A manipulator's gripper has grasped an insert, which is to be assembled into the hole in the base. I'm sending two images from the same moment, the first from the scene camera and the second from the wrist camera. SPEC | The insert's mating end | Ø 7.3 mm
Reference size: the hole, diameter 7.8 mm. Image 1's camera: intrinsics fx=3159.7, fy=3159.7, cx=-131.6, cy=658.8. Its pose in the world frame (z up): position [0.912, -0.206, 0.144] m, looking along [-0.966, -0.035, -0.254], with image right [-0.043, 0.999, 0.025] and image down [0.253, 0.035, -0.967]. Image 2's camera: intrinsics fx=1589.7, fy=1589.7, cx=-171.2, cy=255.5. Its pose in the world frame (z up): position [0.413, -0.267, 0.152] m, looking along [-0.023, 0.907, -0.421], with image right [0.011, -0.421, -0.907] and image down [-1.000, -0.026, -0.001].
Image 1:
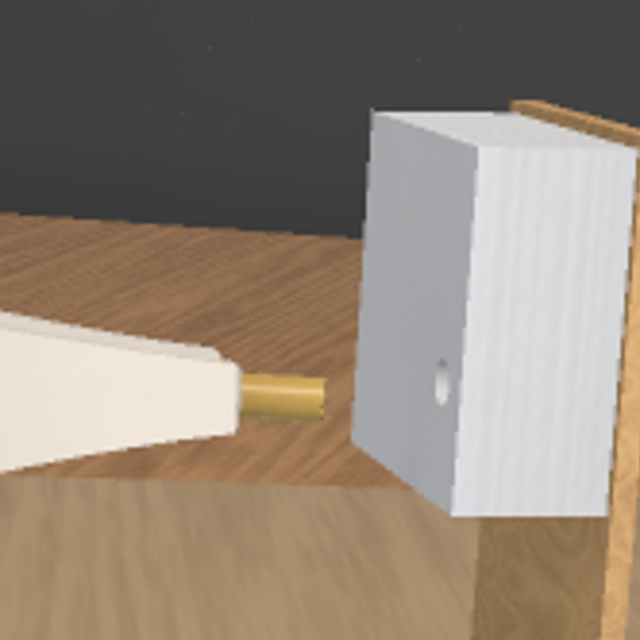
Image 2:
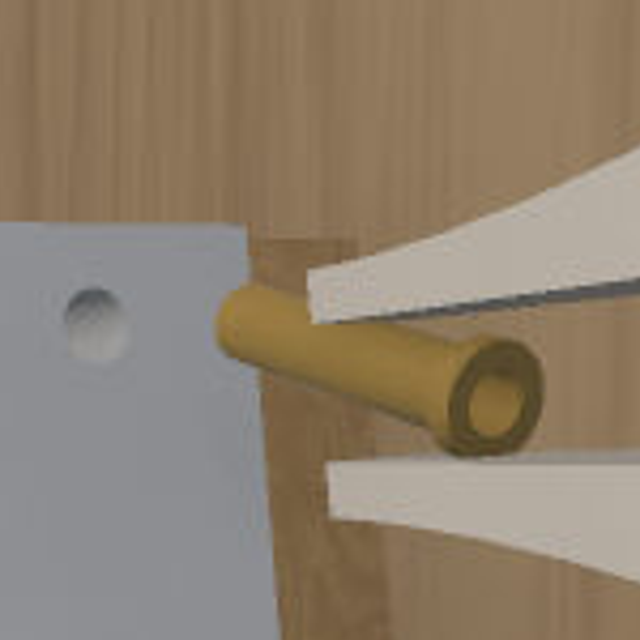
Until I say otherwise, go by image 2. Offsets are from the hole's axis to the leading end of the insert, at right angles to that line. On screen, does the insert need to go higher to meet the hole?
Yes
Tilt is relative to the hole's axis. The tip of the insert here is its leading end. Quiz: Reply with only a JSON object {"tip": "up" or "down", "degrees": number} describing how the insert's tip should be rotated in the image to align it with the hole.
{"tip": "down", "degrees": 17}
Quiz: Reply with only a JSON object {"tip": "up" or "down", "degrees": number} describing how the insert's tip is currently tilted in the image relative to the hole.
{"tip": "up", "degrees": 17}
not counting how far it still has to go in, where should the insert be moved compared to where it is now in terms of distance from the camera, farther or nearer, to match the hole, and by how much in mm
nearer, 3.3 mm
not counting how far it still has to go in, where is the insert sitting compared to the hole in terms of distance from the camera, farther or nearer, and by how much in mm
farther, 3.3 mm
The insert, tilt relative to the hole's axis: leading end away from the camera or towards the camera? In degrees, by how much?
away, 2°
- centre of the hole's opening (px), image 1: (442, 381)
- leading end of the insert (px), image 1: (324, 400)
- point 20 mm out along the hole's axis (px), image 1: (321, 381)
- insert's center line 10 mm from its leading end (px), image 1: (262, 396)
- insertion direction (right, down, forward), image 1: [0.99, 0.00, 0.11]
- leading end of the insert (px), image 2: (247, 322)
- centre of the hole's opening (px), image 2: (96, 326)
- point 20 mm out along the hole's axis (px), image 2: (222, 307)
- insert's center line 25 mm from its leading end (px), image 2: (456, 390)
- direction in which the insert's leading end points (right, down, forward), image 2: [-0.41, -0.17, 0.90]
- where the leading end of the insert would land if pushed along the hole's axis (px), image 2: (125, 338)
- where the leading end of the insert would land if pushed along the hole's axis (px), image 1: (438, 401)
